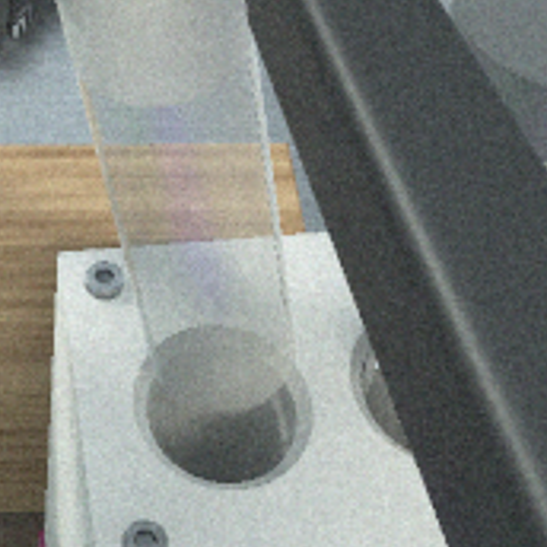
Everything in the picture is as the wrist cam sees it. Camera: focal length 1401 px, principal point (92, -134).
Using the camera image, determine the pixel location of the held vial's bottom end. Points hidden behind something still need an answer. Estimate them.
(223, 350)
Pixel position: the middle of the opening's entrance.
(222, 403)
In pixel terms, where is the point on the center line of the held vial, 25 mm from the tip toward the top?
(199, 230)
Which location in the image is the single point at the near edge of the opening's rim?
(210, 473)
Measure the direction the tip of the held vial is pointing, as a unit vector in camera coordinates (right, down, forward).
[0.17, 0.76, 0.63]
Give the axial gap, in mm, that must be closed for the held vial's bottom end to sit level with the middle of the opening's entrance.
3.9 mm
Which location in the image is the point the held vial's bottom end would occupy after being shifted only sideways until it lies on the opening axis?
(226, 385)
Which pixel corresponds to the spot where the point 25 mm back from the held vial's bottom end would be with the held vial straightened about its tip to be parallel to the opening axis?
(246, 222)
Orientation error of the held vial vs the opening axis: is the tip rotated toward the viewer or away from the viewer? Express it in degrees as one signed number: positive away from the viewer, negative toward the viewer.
5
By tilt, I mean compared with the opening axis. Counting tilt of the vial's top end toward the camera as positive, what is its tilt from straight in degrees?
5°
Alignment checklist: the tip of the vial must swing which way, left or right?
left
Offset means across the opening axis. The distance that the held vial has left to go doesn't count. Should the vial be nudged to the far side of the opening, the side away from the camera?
No
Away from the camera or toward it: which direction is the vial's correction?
Toward the camera.
